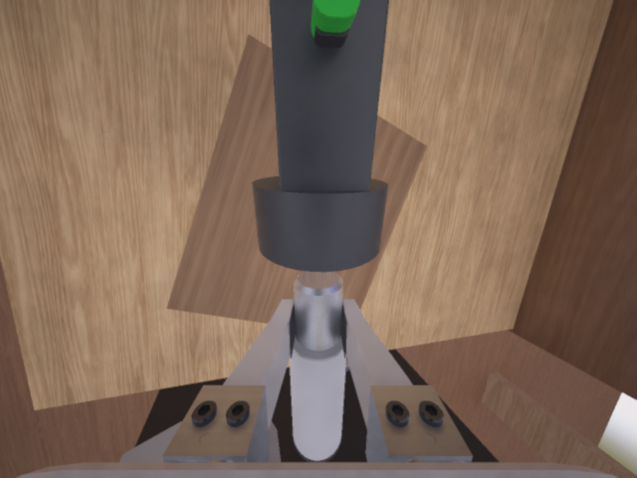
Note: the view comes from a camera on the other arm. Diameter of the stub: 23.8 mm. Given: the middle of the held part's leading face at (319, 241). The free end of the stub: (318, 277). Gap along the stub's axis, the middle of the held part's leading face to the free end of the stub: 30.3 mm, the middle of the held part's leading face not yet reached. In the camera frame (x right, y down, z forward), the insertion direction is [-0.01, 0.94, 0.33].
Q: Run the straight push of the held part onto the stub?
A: Not yet. Tilt the held part's rear end 3° further from the camera, pivoting on its leading end. Shift the held part 0.034 m further from the camera. Then push it straight on.
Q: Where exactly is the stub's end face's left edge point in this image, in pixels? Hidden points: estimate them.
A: (297, 277)
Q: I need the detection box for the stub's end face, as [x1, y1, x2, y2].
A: [297, 268, 339, 288]
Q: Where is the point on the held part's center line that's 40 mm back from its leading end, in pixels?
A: (321, 68)
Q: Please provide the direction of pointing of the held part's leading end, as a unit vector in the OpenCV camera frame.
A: [-0.01, 0.92, 0.38]
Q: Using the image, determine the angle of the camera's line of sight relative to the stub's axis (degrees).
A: 61°
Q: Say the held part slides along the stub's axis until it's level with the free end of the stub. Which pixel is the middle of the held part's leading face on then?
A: (318, 328)
